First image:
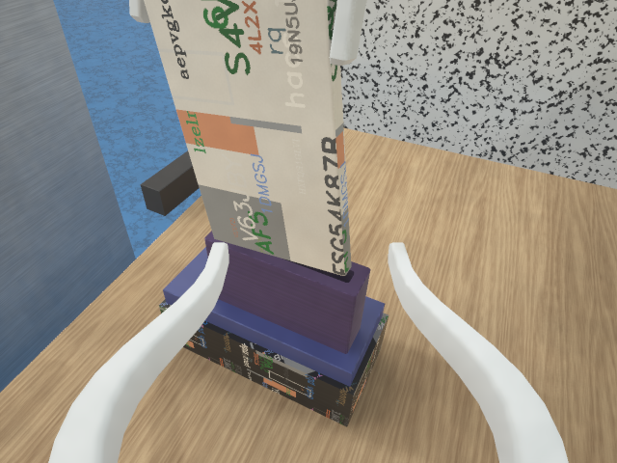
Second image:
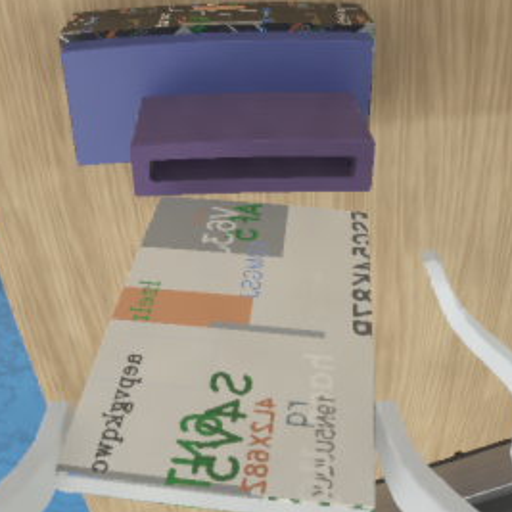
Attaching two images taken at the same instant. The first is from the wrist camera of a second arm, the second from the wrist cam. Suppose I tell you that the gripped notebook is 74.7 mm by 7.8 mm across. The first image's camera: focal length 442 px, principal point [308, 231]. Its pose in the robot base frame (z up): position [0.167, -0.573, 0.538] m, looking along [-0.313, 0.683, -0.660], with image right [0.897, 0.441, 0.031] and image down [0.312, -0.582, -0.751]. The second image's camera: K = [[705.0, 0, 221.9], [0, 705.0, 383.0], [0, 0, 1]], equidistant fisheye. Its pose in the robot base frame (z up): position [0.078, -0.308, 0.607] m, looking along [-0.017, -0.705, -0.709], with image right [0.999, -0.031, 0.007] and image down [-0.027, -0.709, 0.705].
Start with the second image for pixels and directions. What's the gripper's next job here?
Tilt the gripped notebook's tail end 8° right, pivoting on its leading end. Shift the gripped notebook 2 mm left and 12 mm closer to the camera. Then slide it straight in.
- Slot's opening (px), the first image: [285, 252]
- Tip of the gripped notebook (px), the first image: [278, 251]
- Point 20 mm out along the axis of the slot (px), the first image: [284, 223]
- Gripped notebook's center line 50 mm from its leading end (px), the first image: [261, 160]
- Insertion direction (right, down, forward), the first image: [-0.03, 0.75, 0.66]
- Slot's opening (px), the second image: [253, 167]
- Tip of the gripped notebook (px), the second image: [262, 211]
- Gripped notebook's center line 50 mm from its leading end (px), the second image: [247, 296]
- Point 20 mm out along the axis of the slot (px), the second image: [255, 194]
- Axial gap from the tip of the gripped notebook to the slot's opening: 12 mm
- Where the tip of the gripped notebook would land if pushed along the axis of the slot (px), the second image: [261, 195]
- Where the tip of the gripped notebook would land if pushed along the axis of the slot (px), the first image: [278, 268]
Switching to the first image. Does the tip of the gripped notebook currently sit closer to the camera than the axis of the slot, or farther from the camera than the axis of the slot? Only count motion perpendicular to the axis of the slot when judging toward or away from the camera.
Closer
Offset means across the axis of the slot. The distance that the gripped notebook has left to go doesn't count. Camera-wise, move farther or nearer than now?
Farther
